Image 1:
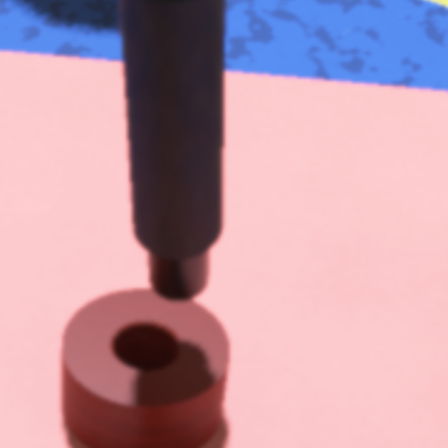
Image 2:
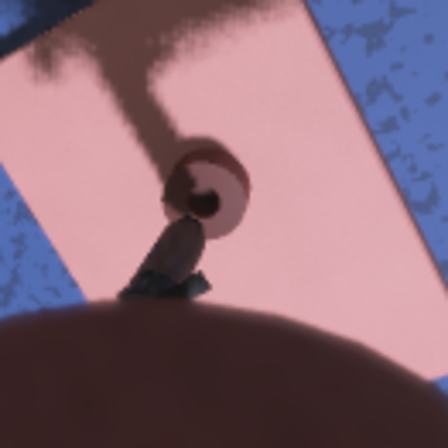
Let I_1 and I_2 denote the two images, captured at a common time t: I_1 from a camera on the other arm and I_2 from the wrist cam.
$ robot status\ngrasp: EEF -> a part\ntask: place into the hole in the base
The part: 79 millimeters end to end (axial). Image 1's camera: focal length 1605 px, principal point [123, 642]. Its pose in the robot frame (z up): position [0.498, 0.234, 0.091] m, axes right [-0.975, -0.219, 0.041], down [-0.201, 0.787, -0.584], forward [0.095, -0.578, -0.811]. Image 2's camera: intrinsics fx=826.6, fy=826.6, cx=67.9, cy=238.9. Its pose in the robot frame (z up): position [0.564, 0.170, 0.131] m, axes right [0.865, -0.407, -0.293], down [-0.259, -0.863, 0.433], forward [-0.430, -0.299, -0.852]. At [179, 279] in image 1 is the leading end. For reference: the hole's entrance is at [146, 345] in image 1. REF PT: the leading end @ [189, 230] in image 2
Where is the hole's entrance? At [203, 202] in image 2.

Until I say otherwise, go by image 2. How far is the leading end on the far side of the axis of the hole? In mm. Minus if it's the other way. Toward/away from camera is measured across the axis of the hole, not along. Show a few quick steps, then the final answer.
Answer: Image 2: leading end at [189, 230], hole at [203, 202]
Image 1: leading end at [179, 279], hole at [146, 345]
Let g be the gap along the axis, d the offset away from image 2's camera, and s the offset to the right in image 2
s ≈ -0.5 mm
In image 2 it looks 6.1 mm out along the axis: 0.42 g + 0.91 d = 6.1
In image 1 it looks 6.6 mm out along the axis: 0.72 g + 0.44 d + 0.53 s = 6.6
Solving: g = 7.6 mm, d = 3.2 mm
Answer: 3.2

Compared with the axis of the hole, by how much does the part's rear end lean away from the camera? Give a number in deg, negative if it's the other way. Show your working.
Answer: Leading end at [189, 230]
30 mm back along its center line: [160, 282]
If it were straight, that would be at [158, 306]
The difference has a component of 21.5 px towards the camera
At about 5.12 px/mm, that's 21.5 / 5.12 = 4.2 mm
Its rear end leans asin(4.2 / 30) = 8° that way, so its leading end points away from the camera
Answer: -8
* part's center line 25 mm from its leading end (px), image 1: [174, 79]
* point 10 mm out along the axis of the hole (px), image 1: [151, 270]
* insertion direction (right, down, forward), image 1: [-0.04, 0.58, 0.81]
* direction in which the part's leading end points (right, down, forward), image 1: [0.05, 0.48, 0.87]
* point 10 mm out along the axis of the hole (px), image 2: [195, 222]
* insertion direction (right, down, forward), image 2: [0.29, -0.43, 0.85]
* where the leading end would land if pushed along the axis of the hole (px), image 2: [195, 214]
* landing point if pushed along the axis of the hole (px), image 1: [174, 336]

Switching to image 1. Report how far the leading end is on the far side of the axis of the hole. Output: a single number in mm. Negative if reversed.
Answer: 1.7

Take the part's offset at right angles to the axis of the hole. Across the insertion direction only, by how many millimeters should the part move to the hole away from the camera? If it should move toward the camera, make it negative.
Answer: -1.7 mm
